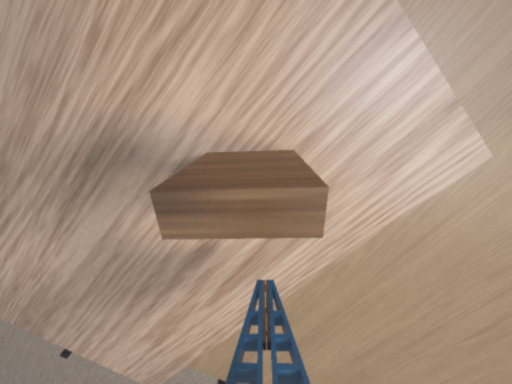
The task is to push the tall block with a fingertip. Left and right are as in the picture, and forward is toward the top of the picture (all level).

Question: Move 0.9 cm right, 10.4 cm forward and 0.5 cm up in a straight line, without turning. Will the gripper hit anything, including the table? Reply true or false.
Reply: true
